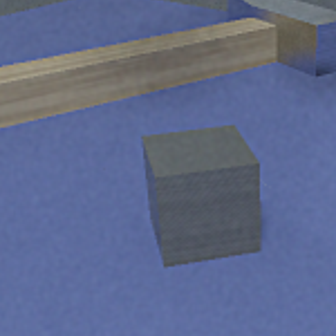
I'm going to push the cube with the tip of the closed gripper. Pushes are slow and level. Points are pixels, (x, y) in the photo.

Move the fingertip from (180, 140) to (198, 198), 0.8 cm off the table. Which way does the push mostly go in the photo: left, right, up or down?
down

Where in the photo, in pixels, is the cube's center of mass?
(200, 193)

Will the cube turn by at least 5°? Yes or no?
No
